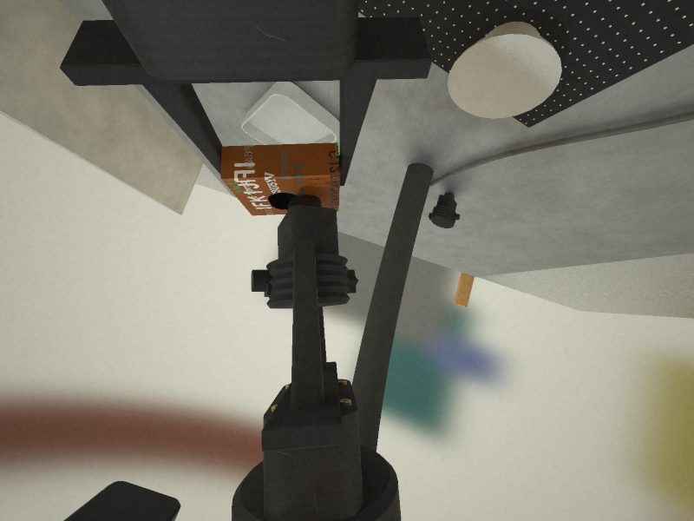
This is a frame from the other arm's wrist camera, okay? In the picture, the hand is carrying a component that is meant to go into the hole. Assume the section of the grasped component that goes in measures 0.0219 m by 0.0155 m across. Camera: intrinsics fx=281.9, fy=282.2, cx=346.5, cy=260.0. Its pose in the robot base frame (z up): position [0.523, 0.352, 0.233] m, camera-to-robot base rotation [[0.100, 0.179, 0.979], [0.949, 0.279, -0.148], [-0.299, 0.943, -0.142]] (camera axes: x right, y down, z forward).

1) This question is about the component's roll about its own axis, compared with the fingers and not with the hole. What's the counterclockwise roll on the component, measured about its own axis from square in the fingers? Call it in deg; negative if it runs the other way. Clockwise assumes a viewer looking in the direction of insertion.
-21
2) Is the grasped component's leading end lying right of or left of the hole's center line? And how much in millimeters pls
9.6 mm right
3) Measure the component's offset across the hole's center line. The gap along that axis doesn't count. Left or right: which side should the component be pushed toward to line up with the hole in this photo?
left
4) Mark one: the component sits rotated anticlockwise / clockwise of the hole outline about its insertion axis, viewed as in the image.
clockwise
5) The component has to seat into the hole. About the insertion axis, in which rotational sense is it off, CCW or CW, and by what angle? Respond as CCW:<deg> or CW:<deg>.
CW:22
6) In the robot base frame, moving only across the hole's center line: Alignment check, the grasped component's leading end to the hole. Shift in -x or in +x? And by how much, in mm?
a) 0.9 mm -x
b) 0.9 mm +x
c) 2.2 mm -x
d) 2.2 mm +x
c
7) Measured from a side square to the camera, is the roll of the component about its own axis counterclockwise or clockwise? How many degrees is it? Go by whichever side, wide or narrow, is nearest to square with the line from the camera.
16 deg clockwise
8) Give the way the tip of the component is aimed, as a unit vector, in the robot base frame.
[0.00, -0.36, -0.93]
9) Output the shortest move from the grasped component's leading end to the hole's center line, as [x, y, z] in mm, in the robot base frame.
[-2.2, -8.7, 3.4]
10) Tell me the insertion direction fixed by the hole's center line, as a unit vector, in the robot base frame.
[0.00, -0.36, -0.93]
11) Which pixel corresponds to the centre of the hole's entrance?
(285, 201)
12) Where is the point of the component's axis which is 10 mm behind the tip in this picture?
(305, 221)
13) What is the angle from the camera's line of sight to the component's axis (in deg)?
67
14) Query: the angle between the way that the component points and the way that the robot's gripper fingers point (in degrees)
0
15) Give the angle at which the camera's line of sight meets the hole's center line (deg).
67
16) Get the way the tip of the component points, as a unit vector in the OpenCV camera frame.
[-0.06, -0.98, 0.19]
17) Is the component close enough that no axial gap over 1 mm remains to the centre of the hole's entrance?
yes
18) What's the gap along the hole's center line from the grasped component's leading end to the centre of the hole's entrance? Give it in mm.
0.6 mm
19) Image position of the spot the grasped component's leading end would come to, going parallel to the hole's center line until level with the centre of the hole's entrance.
(304, 201)
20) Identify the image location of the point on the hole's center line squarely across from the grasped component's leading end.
(285, 203)
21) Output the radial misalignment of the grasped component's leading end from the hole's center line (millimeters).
9.6
